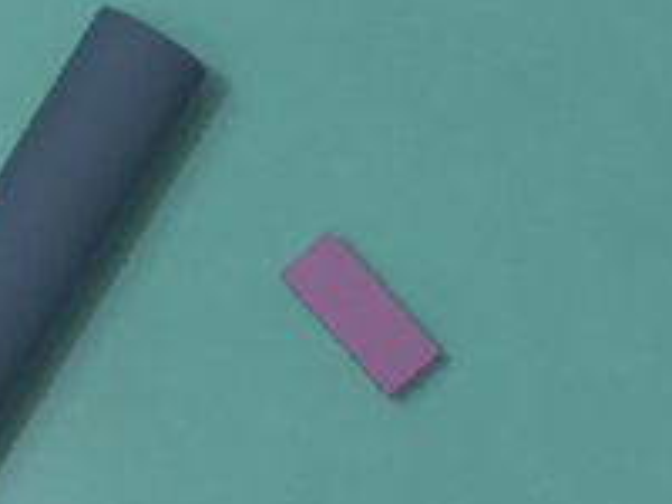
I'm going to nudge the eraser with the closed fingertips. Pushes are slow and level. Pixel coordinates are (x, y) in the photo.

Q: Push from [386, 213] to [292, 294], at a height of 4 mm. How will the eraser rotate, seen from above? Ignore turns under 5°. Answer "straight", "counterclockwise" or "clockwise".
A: counterclockwise
